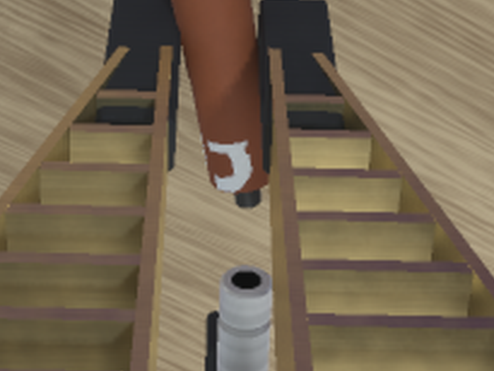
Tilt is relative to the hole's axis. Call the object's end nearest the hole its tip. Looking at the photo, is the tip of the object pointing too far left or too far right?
It's pointing too far right.
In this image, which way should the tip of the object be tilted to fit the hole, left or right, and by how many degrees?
Left, 11 degrees
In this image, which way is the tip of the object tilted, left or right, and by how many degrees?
Right, 11 degrees
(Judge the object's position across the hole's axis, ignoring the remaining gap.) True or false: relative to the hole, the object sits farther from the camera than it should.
True
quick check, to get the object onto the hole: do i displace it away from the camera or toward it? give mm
toward the camera, 3.9 mm
